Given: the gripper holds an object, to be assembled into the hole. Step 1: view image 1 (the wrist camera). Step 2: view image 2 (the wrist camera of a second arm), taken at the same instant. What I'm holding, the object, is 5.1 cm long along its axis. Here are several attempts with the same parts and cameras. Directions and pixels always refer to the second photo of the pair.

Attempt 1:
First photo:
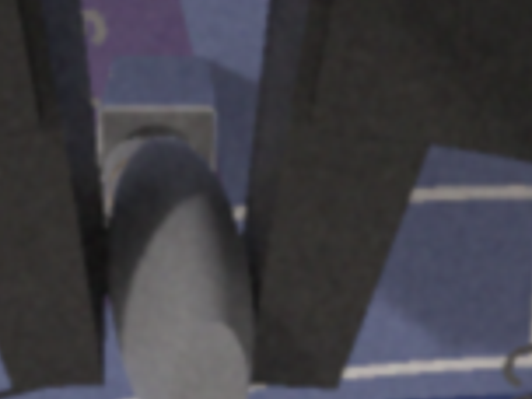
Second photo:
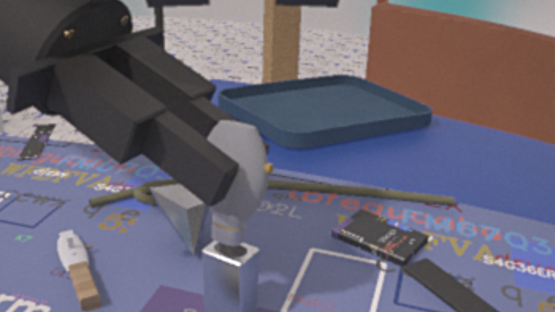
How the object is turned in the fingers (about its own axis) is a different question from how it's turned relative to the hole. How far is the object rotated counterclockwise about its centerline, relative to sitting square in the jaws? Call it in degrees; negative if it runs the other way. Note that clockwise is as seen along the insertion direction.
0

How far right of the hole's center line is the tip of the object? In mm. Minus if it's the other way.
-2

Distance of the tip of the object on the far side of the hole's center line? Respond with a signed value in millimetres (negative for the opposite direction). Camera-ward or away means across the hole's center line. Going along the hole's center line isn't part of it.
-1
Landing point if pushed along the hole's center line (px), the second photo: (227, 250)

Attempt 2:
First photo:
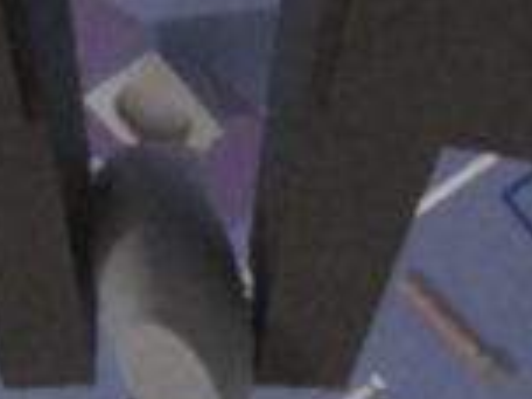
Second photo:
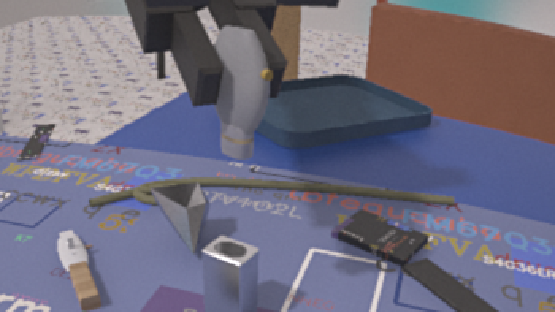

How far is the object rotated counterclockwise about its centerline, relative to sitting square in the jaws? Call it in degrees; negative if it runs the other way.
20

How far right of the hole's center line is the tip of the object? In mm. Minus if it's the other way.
3

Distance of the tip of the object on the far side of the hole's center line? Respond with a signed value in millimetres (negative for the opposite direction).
4
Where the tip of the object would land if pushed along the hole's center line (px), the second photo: (236, 244)

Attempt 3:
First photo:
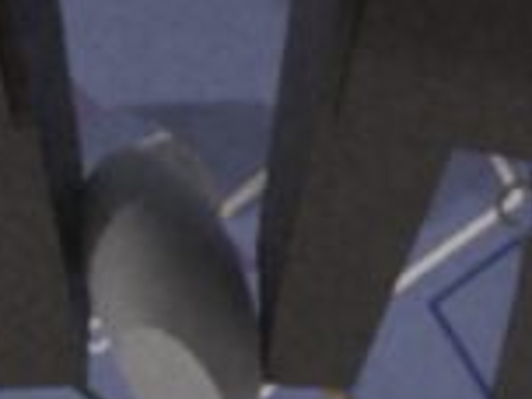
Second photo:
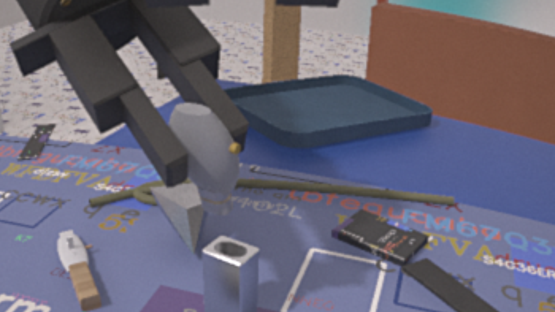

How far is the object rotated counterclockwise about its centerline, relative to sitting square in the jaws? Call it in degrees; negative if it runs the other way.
26

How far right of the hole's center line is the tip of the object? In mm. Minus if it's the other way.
-5

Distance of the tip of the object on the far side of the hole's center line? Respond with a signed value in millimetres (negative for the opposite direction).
6
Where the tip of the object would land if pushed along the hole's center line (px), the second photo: (218, 242)
